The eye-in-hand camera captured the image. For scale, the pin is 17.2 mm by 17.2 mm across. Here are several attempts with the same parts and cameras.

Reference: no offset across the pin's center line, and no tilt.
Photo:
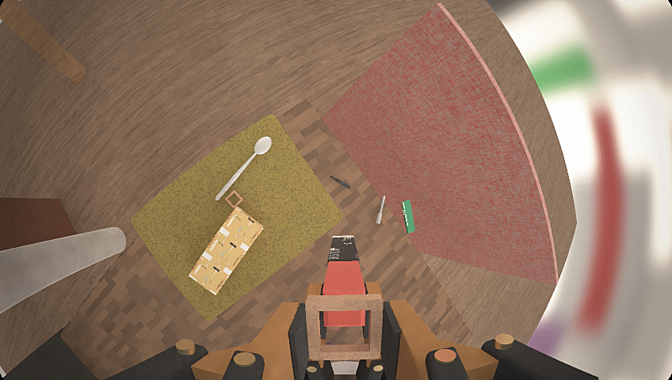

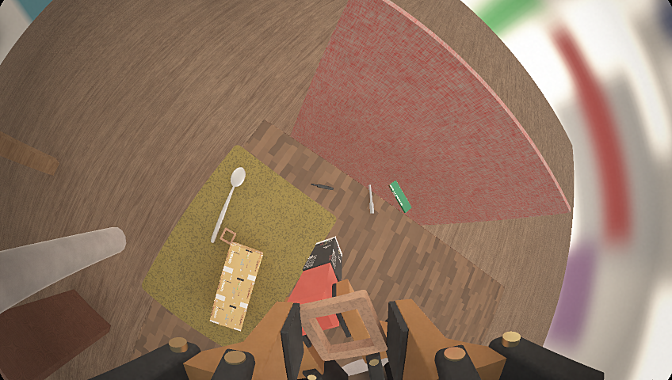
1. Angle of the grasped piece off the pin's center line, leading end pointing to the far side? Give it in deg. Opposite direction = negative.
-10.0

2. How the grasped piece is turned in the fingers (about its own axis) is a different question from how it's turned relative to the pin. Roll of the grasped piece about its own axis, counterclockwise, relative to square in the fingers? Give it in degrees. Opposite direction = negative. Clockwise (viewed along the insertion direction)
20.9

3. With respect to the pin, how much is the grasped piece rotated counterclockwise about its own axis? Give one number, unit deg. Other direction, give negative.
1.3

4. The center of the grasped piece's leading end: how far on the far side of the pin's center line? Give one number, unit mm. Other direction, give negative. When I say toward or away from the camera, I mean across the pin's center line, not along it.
-5.2

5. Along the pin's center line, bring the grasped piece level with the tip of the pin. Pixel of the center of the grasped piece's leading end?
(343, 310)

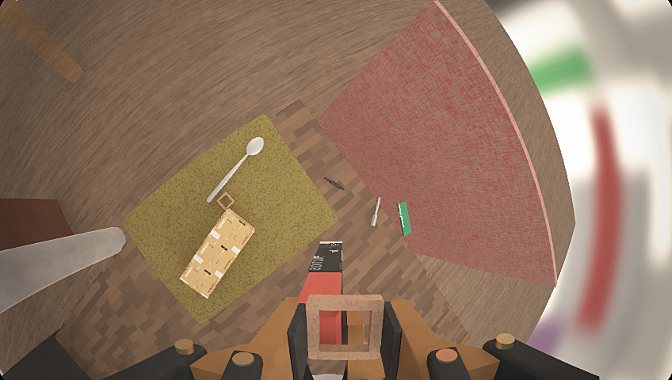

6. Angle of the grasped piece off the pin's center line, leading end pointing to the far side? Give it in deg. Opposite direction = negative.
0.1

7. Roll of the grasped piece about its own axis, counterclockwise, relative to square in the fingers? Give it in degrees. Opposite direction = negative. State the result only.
-1.8

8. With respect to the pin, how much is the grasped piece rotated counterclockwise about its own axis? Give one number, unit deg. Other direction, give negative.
-1.8

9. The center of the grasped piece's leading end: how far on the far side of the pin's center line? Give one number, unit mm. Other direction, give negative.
-3.9

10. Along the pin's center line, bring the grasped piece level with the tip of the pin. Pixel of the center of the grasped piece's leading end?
(344, 325)

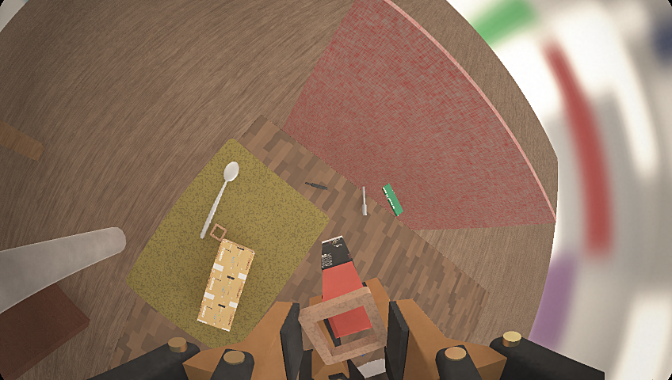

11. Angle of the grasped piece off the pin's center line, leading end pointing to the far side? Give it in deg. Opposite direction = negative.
-6.3

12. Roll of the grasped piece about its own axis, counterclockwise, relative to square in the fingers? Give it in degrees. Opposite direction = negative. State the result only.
19.9

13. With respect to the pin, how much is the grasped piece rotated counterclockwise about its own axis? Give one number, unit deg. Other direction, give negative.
4.1

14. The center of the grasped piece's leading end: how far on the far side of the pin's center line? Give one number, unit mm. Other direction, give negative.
-1.1

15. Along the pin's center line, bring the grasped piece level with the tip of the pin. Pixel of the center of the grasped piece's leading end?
(344, 317)

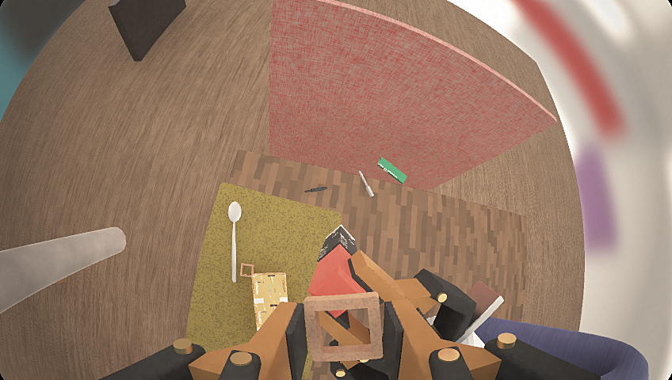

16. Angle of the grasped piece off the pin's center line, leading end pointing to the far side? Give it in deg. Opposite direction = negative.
2.8

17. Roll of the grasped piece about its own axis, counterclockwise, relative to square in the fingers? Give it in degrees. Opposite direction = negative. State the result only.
5.4

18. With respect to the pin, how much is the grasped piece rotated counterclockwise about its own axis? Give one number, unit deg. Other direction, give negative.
-35.4

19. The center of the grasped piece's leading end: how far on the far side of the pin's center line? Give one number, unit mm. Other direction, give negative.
6.8

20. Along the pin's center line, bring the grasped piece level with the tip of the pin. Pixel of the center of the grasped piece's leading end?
(344, 309)

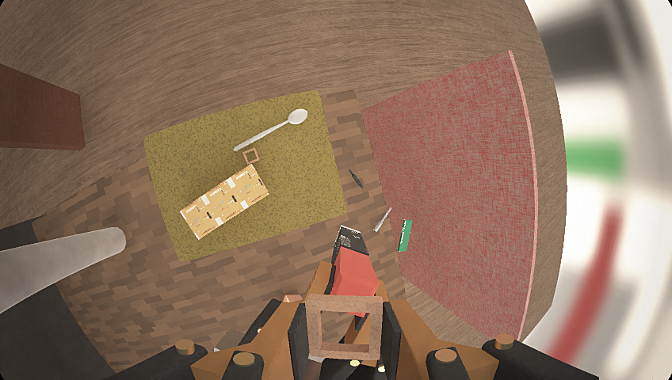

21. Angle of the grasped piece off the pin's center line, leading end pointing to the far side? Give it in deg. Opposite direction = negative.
-2.1

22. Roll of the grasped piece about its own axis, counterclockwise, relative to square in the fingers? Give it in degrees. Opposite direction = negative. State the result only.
0.2

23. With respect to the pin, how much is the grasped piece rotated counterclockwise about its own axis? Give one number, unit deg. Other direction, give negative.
21.4

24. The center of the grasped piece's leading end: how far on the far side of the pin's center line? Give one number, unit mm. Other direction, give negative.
5.1

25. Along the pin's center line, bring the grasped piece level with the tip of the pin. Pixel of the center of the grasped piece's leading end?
(345, 308)
